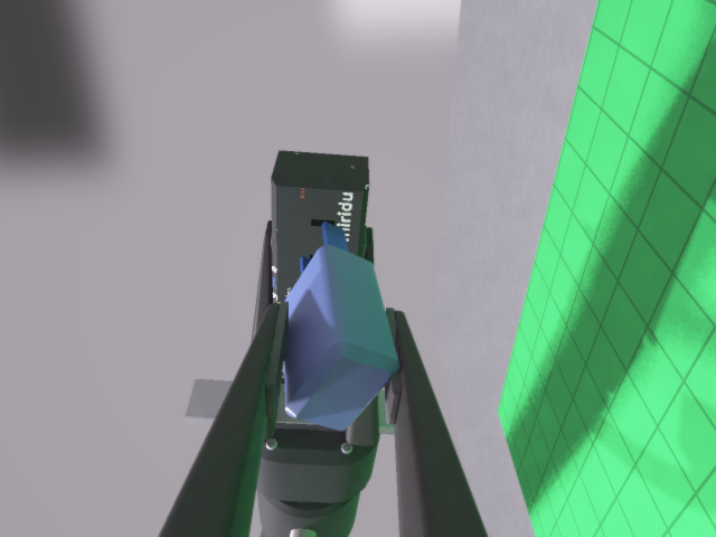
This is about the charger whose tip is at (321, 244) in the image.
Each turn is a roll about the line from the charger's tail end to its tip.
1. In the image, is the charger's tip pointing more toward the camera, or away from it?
away
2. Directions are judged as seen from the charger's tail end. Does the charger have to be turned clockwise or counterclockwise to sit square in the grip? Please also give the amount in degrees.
26.7 degrees counterclockwise
